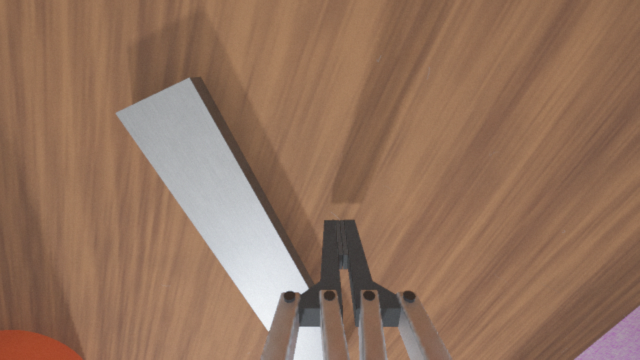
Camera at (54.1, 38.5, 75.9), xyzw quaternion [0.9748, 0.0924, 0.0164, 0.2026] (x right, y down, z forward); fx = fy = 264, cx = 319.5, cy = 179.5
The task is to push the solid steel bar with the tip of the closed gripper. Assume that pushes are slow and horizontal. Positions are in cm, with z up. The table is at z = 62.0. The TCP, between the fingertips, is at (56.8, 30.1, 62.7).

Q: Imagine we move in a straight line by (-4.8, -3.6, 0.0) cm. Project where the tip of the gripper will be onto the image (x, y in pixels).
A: (252, 261)

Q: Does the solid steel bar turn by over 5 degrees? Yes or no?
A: No

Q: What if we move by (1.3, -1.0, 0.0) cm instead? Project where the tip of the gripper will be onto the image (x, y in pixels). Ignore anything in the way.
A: (356, 243)

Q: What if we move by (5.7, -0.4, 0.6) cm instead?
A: (432, 253)

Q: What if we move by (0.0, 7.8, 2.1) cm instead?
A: (384, 94)
